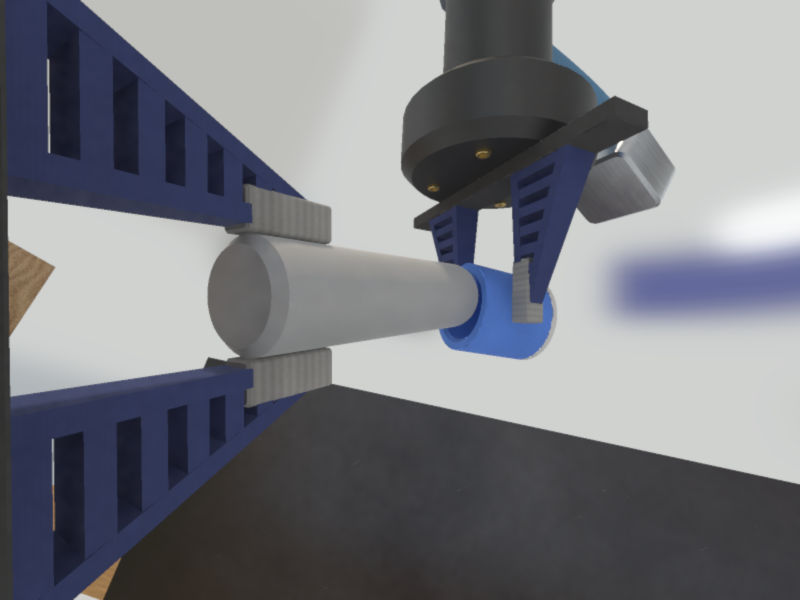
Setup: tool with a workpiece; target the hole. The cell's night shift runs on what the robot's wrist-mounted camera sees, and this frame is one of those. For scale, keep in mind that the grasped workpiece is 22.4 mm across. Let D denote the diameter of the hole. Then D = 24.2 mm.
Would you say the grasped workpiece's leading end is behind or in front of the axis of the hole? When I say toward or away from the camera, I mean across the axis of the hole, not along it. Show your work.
Leading end at (450, 295), hole at (459, 306)
Gap along the axis ≈ 5.3 mm
Pushed straight in, it lands at (463, 298)
Its miss has a component of 1.8 px toward the viewer
Scale that way ≈ 1.47 px/mm
Offset = 1.8 / 1.47 = 1.2 mm
Final answer: in front

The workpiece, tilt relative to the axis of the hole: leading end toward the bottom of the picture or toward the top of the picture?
up

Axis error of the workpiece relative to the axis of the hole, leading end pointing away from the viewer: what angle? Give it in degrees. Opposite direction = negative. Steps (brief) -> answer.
If it were straight, the workpiece would be seen about 60° from end-on
It's seen about 26° from end-on
Its back end leans 60 - 26 = 34° toward the viewer, so its leading end points away from the viewer
Final answer: 34

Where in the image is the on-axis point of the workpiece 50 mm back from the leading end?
(363, 295)

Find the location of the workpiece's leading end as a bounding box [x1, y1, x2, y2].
[428, 270, 474, 320]

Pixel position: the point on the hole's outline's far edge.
(443, 302)

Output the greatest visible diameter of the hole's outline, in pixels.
66 px

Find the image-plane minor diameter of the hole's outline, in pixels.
35 px

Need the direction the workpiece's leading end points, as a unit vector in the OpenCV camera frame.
[0.55, -0.01, 0.84]

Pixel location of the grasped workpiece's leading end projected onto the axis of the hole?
(447, 303)

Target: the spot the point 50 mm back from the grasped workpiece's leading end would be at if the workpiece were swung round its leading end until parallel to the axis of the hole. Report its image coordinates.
(312, 266)
